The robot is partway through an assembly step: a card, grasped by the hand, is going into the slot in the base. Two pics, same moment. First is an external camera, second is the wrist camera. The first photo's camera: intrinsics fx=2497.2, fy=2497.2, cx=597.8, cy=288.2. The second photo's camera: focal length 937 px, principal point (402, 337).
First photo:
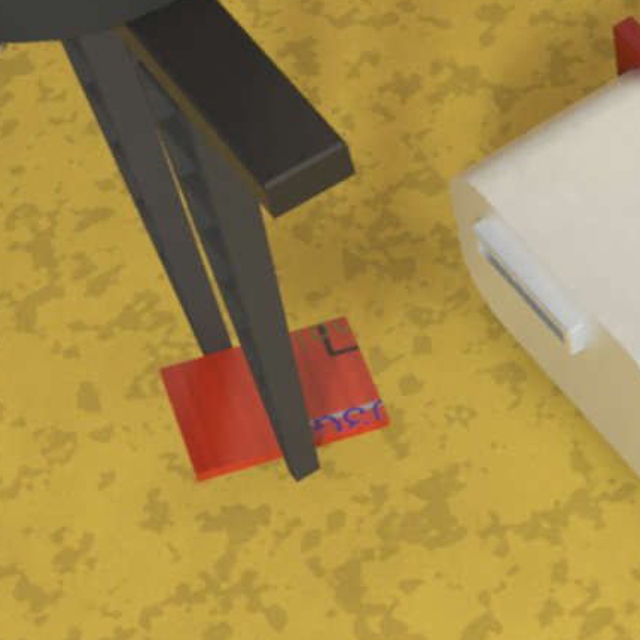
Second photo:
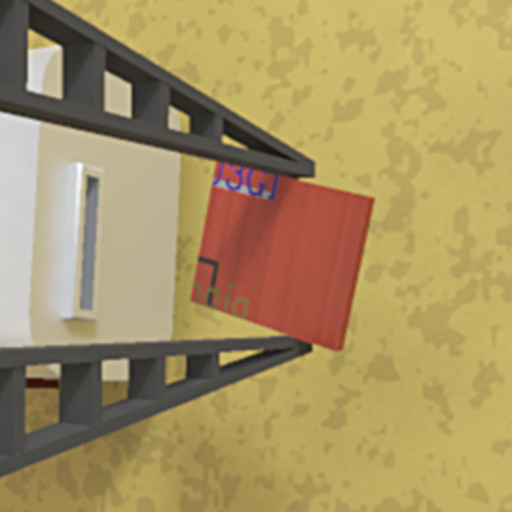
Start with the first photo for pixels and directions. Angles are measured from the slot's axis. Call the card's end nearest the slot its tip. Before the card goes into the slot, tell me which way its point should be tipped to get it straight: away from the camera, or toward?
Away

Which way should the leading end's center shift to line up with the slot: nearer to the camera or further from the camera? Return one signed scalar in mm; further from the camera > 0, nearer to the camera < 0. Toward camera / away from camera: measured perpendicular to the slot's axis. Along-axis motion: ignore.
3.6

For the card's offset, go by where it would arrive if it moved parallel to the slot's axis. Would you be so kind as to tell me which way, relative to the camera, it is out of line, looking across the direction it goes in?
Toward the camera

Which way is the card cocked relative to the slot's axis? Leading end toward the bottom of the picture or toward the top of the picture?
Down

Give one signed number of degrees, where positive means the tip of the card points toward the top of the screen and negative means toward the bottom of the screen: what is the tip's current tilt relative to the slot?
-16

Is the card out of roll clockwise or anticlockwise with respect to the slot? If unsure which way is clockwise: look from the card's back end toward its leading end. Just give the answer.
Anticlockwise

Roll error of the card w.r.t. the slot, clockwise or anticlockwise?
Anticlockwise
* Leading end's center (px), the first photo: (367, 369)
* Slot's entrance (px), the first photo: (520, 291)
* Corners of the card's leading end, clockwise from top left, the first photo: (345, 315), (389, 417), (390, 425), (347, 324)
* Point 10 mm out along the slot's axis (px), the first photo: (471, 321)
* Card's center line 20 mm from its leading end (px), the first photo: (249, 403)
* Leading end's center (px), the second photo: (206, 232)
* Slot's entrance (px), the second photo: (89, 242)
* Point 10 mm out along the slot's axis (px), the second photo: (131, 240)
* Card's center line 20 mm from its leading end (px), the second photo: (295, 257)
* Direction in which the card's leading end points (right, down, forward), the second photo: [-0.81, -0.26, 0.52]
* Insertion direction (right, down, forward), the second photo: [-0.90, -0.01, 0.43]
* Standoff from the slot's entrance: 30.2 mm
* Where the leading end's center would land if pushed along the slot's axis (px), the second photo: (72, 239)
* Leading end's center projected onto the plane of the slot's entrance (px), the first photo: (517, 276)

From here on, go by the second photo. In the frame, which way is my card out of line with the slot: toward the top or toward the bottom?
top

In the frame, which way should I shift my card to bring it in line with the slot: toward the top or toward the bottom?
bottom
